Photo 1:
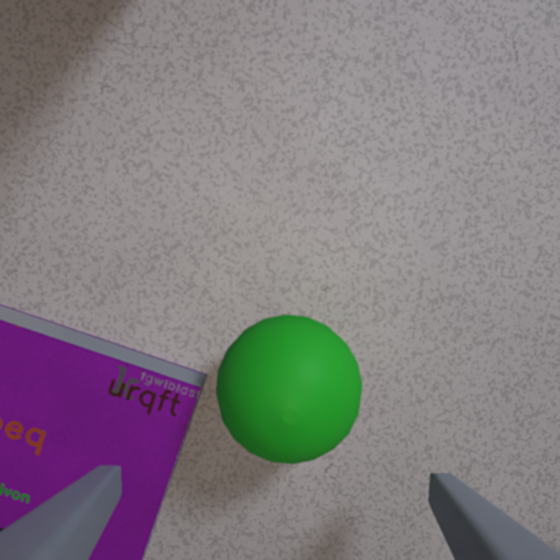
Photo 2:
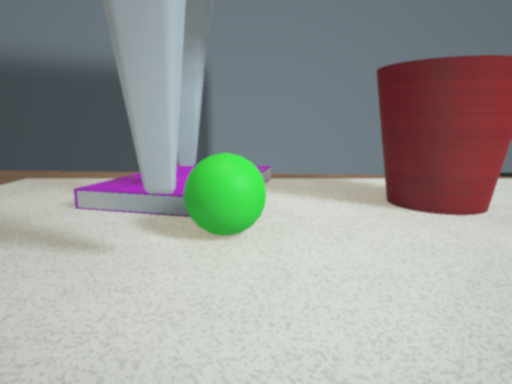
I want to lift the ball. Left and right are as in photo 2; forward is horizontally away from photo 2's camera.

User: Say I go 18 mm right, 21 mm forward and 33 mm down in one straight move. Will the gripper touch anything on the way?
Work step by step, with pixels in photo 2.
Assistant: Path of the gripper's tip: (177, 175) to (223, 231)
Height above the table: 26 mm to -6 mm
After 19 mm, a finger hits the notebook at (210, 187).
Answer: Yes
